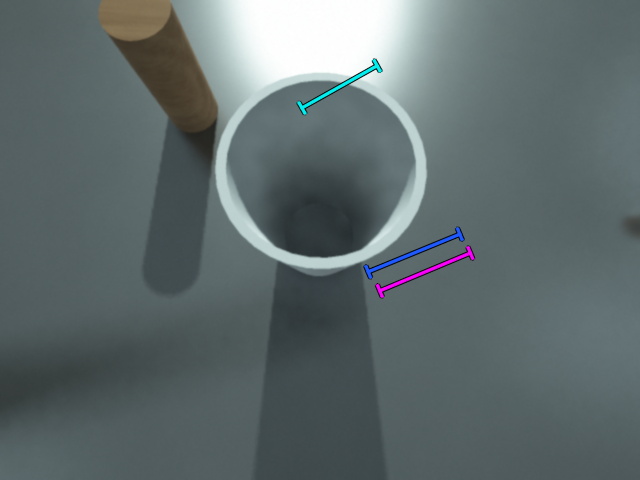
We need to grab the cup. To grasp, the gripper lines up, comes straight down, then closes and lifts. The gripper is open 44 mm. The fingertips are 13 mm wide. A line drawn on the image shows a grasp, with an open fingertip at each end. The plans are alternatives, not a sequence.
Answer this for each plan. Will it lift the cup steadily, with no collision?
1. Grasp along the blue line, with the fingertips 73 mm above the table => No.
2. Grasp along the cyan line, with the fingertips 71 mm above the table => No.
